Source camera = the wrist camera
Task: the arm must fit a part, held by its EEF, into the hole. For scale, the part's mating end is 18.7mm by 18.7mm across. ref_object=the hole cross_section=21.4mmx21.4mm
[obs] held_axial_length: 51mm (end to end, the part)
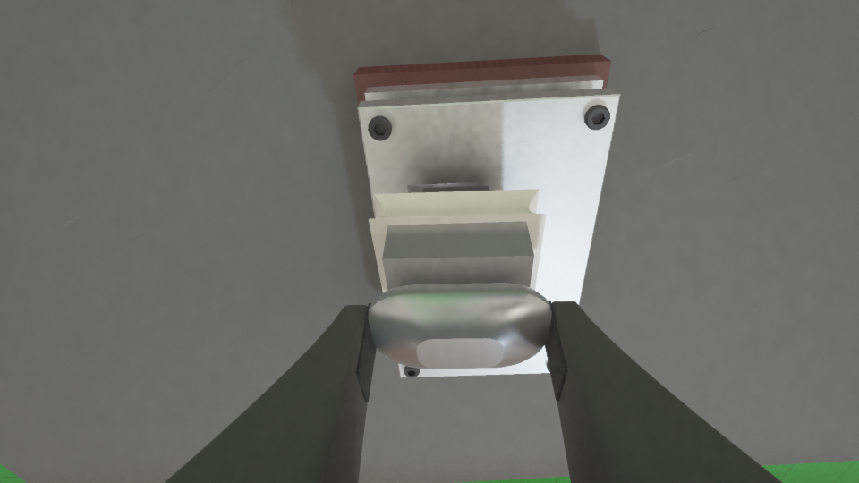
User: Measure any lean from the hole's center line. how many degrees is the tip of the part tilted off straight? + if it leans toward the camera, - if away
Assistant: +6°
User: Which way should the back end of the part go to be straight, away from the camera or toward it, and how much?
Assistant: Toward the camera, 6 degrees.
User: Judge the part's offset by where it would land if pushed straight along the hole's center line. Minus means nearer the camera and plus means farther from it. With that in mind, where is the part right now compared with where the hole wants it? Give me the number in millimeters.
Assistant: -1.8 mm
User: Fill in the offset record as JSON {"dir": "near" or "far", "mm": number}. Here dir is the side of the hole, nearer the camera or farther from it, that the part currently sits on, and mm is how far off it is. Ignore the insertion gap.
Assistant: {"dir": "near", "mm": 1.8}
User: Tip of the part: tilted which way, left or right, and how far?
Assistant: 2° to the right
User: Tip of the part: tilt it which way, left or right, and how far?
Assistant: 2° to the left
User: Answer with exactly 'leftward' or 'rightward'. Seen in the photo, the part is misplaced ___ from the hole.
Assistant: rightward
